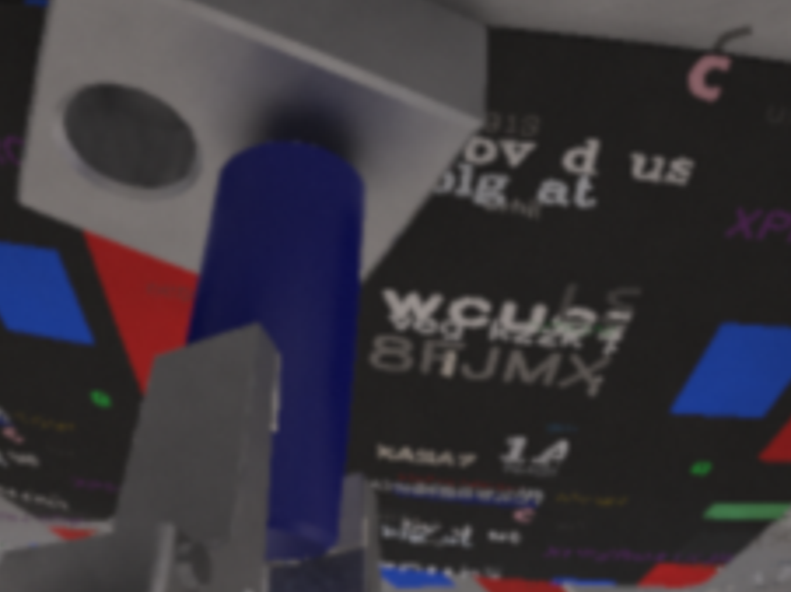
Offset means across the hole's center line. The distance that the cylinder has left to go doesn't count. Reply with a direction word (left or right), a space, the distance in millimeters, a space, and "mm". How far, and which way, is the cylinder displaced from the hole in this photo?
right 35 mm

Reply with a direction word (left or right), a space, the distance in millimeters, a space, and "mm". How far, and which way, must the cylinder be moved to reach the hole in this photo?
left 35 mm

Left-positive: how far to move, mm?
35 mm

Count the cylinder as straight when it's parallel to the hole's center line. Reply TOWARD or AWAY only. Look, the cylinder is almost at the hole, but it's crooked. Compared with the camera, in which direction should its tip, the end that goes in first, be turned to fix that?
AWAY

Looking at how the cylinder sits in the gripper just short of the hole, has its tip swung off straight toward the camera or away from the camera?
Its tip has swung 5° toward the camera.

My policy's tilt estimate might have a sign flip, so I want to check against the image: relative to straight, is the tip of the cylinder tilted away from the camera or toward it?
The tip is tilted toward the camera.

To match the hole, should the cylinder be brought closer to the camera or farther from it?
Farther

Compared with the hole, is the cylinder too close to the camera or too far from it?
Too close

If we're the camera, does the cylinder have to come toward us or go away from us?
away from us

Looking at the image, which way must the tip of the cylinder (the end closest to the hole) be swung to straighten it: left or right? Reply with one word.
right

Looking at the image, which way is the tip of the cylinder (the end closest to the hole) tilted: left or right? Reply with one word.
left
